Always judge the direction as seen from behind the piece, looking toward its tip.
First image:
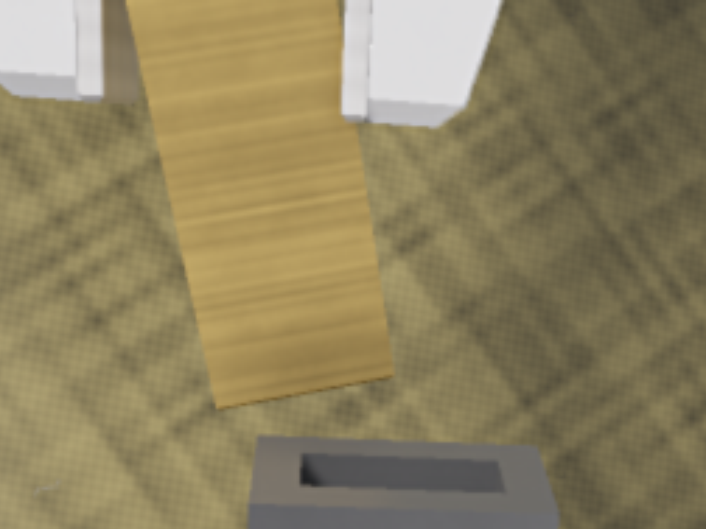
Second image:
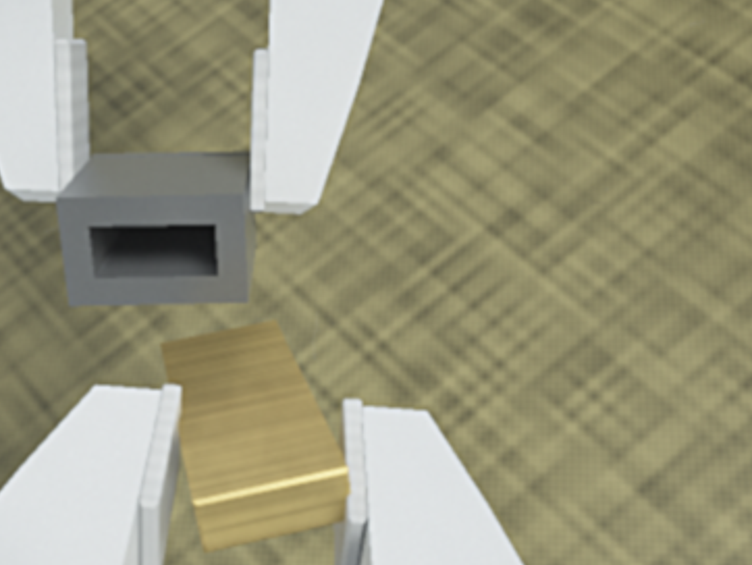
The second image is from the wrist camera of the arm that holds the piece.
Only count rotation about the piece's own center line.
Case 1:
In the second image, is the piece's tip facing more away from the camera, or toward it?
away

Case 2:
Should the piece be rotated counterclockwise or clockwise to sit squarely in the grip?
clockwise
